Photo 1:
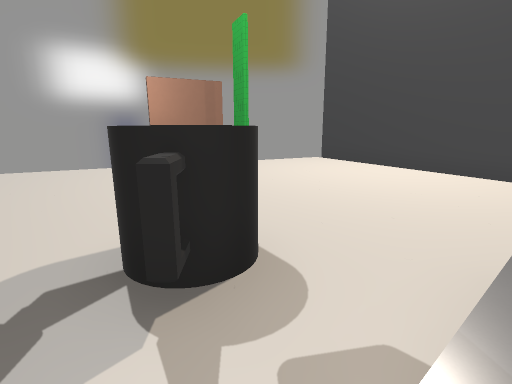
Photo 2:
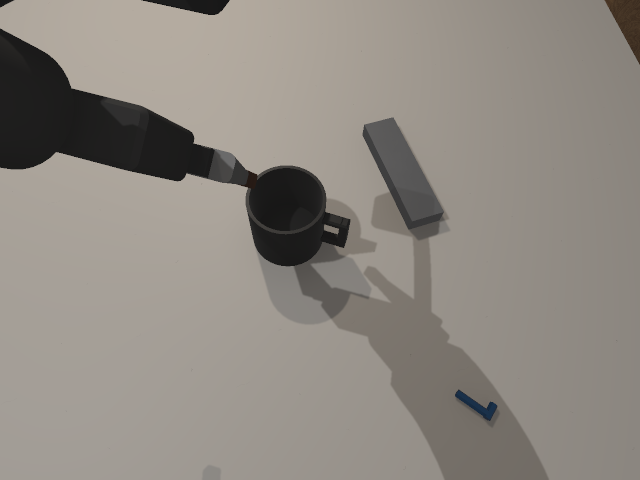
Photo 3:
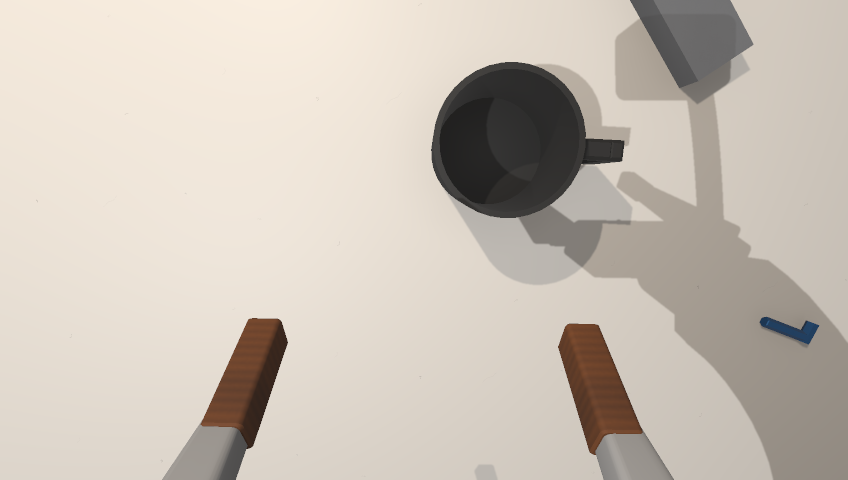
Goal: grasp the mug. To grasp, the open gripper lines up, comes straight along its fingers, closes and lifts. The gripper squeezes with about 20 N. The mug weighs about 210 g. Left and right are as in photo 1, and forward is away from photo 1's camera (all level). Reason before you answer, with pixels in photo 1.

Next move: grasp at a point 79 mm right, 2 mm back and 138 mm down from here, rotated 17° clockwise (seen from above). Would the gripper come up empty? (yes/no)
Open fingertips: [194, 157] and [231, 149]
Their height above the table: 61 mm
Way in: clear.
The fingers overlap it by 23 mm from their tips.
Width at the pads: 5 mm
Once gripped, the pads press on it about 10° from head-on.
Weight: about 210 g
Center of mass: [189, 206]
The pads can hold that.
Answer: no
